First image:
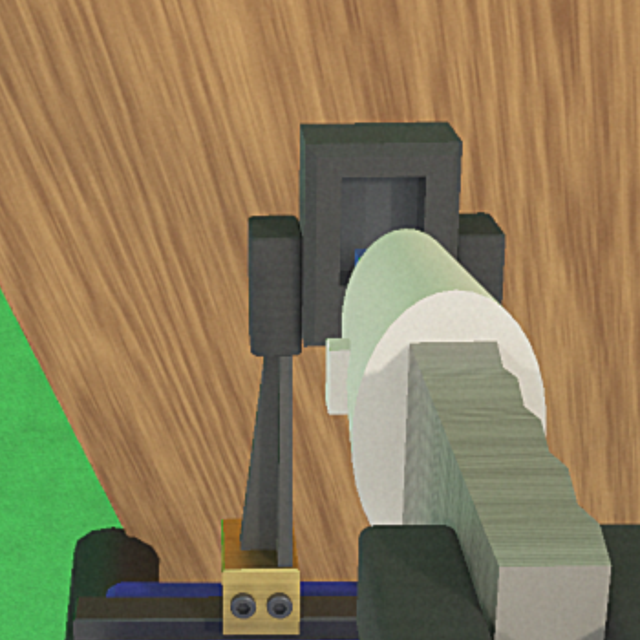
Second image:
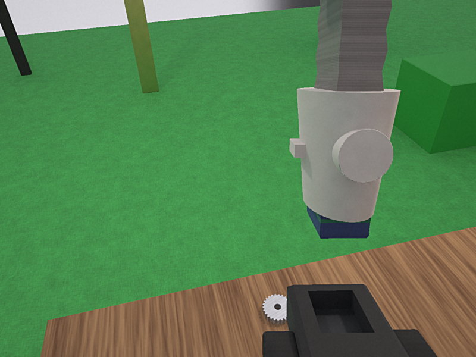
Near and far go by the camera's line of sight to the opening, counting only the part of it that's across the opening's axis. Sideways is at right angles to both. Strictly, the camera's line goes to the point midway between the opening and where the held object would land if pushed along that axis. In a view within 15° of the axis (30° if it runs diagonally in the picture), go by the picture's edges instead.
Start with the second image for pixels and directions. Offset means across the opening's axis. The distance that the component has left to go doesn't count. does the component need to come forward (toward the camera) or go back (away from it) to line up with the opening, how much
back, 0.8 mm
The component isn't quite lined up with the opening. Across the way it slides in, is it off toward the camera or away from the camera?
toward
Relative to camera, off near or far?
Near
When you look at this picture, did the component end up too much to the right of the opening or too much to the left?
left
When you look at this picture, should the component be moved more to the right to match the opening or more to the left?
right
